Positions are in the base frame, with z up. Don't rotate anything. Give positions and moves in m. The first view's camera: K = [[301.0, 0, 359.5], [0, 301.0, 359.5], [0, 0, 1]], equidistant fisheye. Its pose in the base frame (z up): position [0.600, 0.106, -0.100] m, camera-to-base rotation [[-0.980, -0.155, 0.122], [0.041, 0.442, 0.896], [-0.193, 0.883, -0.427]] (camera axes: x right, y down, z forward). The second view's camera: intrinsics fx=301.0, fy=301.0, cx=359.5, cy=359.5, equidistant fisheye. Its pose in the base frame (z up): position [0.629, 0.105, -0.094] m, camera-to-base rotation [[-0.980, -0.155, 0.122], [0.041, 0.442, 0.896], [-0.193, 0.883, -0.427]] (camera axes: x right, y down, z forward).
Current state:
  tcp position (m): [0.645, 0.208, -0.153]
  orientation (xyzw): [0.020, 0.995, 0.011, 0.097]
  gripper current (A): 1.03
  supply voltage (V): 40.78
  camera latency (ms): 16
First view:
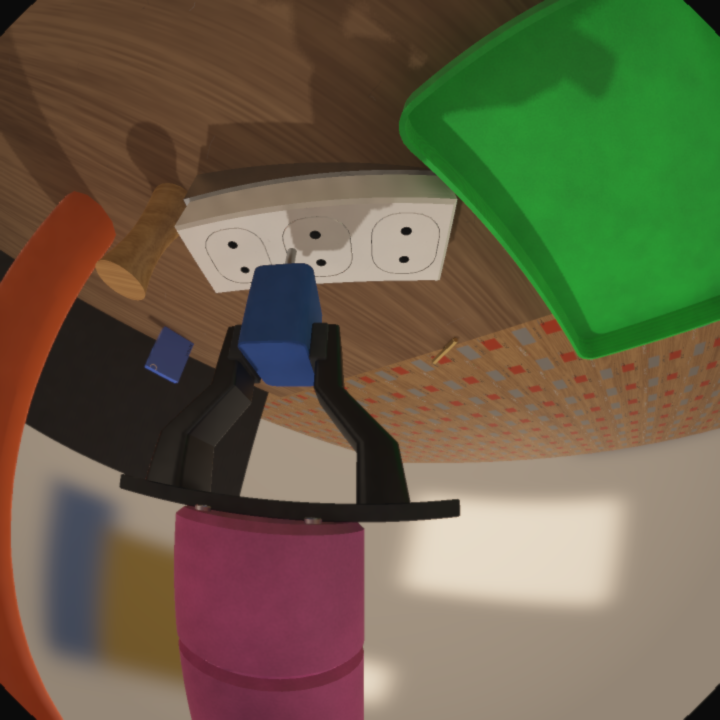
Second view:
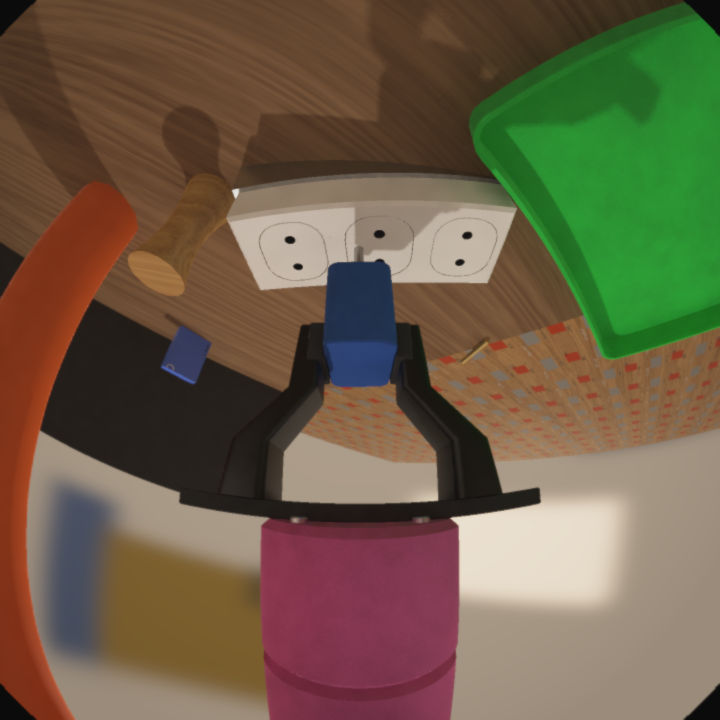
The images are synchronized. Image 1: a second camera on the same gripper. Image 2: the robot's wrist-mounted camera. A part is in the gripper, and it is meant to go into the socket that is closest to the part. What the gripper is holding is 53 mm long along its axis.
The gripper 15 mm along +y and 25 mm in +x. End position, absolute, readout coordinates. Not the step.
[0.670, 0.223, -0.153]
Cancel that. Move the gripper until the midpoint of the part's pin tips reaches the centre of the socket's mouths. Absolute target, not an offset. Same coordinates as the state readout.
[0.637, 0.208, -0.165]
